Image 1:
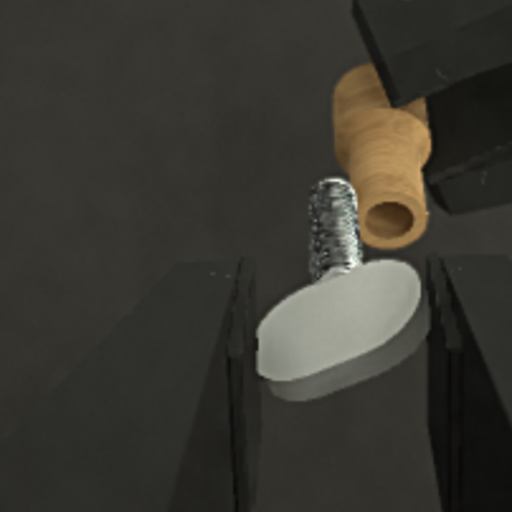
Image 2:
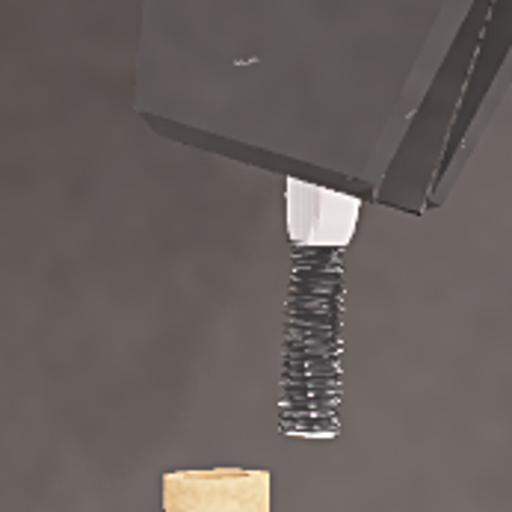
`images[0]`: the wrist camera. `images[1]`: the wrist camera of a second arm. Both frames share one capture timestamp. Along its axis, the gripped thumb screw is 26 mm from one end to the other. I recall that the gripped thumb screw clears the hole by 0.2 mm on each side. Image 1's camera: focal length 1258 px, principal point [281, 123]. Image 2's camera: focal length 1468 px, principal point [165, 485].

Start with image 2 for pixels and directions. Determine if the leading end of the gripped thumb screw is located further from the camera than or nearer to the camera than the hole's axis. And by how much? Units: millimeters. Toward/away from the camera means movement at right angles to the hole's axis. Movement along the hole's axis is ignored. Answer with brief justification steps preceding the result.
Image 2: tip at [308, 434], hole at [216, 475]
Image 1: tip at [332, 197], hole at [389, 220]
Let g be the gap along the axis, d the offset away from image 2's camera, and s the offset to the right in image 2
s ≈ 7.2 mm
In image 2 it looks 3.1 mm out along the axis: 0.99 g + 0.11 d = 3.1
In image 1 it looks -5.5 mm across the axis (right is positive): -0.97 d - 0.24 s = -5.5
Solving: g = 2.7 mm, d = 3.9 mm
Answer: 3.9 mm further

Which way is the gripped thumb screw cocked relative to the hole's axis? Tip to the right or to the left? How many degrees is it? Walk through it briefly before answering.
Tip at [308, 434]
10 mm back along its center line: [314, 306]
If it were straight, that would be at [306, 306]
The difference has a component of 8.6 px to the right
At about 12.92 px/mm, that's 8.6 / 12.92 = 0.7 mm
Its tail end leans asin(0.7 / 10) = 4° that way, so its tip points to the left
Answer: 4 degrees left

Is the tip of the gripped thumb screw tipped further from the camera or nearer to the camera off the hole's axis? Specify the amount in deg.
2 degrees further

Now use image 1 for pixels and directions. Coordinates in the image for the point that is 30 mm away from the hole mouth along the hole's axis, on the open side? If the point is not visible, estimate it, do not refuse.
[409, 443]

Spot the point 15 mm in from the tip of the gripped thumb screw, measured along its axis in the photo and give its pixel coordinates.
[338, 290]

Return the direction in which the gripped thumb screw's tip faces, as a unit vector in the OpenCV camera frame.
[0.00, -0.52, 0.85]

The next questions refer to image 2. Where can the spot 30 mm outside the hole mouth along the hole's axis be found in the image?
[206, 73]

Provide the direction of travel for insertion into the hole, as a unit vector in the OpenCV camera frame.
[0.03, 0.99, 0.11]

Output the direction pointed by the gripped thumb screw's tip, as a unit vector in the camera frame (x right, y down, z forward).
[-0.04, 0.99, 0.16]

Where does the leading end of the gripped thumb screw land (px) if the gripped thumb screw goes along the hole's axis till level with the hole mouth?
[308, 467]

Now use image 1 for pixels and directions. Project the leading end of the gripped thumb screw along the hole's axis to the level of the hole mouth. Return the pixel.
[332, 181]
